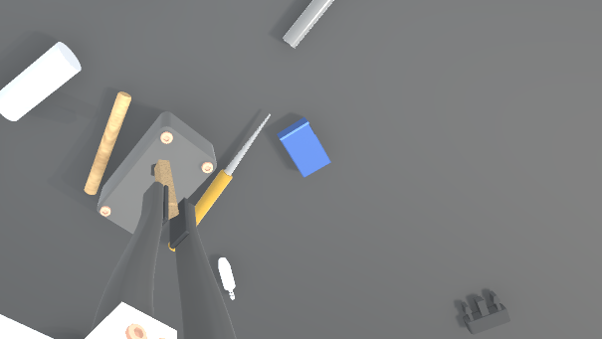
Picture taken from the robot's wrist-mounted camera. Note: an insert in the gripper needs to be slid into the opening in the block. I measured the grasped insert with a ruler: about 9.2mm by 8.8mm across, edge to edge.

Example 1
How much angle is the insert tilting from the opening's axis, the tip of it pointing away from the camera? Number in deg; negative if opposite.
3.6
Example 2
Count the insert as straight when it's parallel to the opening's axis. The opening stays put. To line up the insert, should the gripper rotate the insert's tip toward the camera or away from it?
Rotate the tip 3.6° toward the camera.
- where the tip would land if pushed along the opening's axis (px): (163, 153)
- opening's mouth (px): (158, 170)
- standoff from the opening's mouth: 16 mm
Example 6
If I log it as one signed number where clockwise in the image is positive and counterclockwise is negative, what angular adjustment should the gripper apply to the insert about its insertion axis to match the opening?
-24.4°
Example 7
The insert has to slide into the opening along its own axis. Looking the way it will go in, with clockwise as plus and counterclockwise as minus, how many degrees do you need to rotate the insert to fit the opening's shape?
-24.4°
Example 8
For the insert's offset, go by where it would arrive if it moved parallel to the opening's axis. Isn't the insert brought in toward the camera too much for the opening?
Yes
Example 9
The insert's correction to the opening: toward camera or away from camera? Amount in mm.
Away from camera, 11 mm.
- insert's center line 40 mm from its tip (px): (168, 202)
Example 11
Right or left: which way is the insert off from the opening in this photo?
It's off to the right.
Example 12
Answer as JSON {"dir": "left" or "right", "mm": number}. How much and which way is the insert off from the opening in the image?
{"dir": "right", "mm": 2}
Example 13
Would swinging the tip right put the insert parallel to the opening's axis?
yes
